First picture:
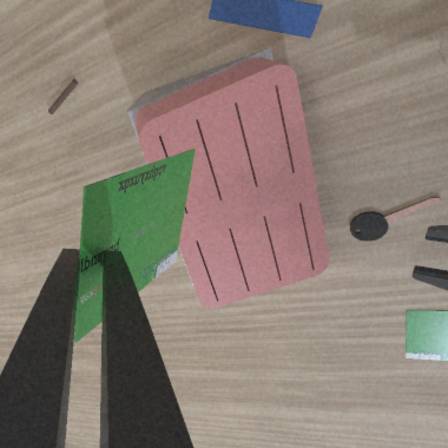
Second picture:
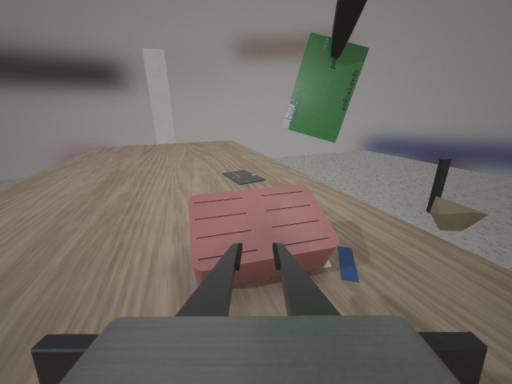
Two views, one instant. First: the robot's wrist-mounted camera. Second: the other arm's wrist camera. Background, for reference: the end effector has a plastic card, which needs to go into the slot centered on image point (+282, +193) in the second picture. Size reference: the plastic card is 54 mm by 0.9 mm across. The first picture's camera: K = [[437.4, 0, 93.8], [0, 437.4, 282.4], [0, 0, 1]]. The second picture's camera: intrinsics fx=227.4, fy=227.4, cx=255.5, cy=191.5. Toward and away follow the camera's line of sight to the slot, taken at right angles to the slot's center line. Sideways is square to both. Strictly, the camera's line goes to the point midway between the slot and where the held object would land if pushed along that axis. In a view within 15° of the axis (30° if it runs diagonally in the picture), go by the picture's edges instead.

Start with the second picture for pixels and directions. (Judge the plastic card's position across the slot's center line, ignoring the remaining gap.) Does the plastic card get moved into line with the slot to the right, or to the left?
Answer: left
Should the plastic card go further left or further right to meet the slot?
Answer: left
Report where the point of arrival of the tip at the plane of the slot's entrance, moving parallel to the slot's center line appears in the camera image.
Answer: [291, 191]
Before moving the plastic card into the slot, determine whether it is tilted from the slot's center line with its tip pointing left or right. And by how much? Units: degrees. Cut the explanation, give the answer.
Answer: Left, 2°
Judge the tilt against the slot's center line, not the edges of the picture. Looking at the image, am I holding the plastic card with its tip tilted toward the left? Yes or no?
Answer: Yes
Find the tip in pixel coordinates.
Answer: [308, 135]
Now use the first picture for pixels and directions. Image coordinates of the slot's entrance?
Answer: [174, 176]
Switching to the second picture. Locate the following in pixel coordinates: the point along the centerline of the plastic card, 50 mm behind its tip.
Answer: [325, 81]
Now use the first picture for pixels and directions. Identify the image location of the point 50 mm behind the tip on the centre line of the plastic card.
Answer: [133, 239]
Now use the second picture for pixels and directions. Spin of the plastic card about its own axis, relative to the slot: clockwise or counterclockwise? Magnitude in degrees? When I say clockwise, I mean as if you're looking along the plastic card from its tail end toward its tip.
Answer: Clockwise, 26°
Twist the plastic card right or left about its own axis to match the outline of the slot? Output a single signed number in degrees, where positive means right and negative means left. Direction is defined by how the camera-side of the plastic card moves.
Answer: +26
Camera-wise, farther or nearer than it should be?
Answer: Farther
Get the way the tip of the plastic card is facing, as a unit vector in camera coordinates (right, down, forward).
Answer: [-0.27, 0.94, 0.22]
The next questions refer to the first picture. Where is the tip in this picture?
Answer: [184, 208]
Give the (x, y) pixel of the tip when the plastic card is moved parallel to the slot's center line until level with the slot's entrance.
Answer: [164, 159]
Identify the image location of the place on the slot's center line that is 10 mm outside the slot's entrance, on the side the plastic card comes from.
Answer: [176, 181]
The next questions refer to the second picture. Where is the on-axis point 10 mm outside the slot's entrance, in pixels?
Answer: [283, 187]
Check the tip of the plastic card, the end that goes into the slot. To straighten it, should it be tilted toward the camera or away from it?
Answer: Away from it
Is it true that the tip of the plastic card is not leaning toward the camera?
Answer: No
